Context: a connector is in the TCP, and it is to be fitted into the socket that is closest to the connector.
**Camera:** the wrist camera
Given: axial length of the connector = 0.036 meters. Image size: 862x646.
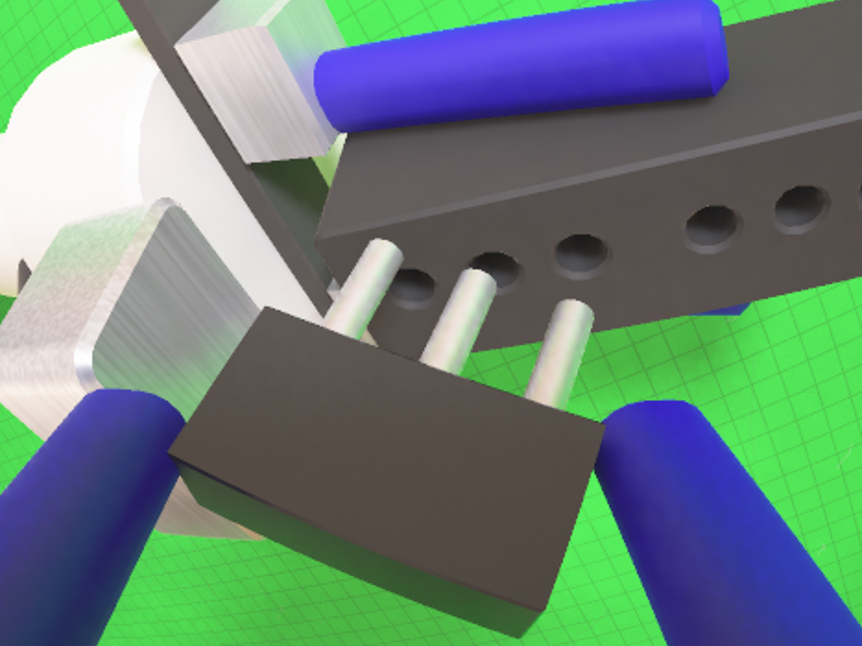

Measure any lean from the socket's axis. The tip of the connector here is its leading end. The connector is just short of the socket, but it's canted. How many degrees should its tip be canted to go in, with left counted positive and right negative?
+16°

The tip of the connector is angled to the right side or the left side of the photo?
It is angled to the right side.

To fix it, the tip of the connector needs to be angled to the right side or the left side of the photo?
It needs to be angled to the left side.

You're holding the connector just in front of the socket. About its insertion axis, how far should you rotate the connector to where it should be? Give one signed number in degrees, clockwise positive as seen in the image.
-23°

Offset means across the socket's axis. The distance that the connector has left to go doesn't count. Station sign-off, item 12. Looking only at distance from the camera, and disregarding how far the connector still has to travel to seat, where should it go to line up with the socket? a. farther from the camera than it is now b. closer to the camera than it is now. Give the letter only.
a

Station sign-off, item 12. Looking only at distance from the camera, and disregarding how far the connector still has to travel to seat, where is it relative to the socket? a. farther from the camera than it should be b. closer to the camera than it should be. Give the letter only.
b

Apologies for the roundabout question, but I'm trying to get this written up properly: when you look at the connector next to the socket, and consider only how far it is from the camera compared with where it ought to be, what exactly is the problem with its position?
It's too close to the camera

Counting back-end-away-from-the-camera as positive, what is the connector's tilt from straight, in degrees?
4 degrees

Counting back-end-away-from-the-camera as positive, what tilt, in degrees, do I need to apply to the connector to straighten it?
-4 degrees

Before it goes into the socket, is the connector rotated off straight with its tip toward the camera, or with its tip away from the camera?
It's rotated with its tip toward the camera.

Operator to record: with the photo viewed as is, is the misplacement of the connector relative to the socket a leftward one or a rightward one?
Leftward

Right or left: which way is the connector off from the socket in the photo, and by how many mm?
Left, 1.9 mm

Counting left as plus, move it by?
-1.9 mm
